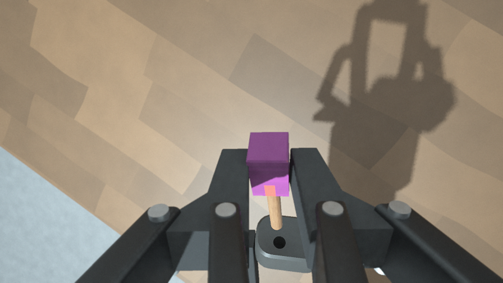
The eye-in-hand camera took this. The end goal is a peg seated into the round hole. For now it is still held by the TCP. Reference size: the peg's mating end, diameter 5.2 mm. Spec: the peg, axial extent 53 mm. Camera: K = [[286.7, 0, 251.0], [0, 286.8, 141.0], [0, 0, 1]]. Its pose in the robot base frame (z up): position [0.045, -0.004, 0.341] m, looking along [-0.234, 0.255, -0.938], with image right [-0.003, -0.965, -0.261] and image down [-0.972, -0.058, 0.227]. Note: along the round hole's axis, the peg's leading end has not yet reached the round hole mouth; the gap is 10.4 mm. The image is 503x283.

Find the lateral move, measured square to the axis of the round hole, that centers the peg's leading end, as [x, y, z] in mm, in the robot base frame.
[-2.8, -2.6, 3.0]
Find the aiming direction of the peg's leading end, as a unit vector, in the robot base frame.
[-0.82, 0.04, -0.57]
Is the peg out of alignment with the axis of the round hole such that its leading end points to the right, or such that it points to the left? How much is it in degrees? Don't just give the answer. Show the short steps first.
Leading end at (276, 224)
50 mm back along its center line: (268, 152)
If it were straight, that would be at (287, 161)
The difference has a component of 20.8 px to the left
At about 3.23 px/mm, that's 20.8 / 3.23 = 6.4 mm
Its rear end leans asin(6.4 / 50) = 7° that way, so its leading end points to the right
Answer: Right, 7 degrees
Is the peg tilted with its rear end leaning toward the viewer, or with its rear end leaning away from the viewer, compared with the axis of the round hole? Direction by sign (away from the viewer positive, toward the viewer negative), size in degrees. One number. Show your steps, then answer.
Leading end at (276, 224)
50 mm back along its center line: (268, 152)
If it were straight, that would be at (287, 161)
The difference has a component of 5.9 px away from the viewer
At about 2.65 px/mm, that's 5.9 / 2.65 = 2.2 mm
Its rear end leans asin(2.2 / 50) = 3° that way, so its leading end points toward the viewer
Answer: 3
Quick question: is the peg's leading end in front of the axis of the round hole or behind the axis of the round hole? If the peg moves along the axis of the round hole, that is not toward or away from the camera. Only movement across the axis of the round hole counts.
Behind
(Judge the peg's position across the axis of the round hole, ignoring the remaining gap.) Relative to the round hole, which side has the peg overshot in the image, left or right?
Left
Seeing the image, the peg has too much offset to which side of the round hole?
The left
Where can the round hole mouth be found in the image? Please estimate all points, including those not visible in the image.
(279, 242)
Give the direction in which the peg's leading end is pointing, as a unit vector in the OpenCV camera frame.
[0.12, 0.67, 0.74]
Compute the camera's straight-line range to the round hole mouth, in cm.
14.1 cm
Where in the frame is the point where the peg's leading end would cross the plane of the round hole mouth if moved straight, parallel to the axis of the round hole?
(275, 232)
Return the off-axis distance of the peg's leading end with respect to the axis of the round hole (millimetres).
4.8 mm
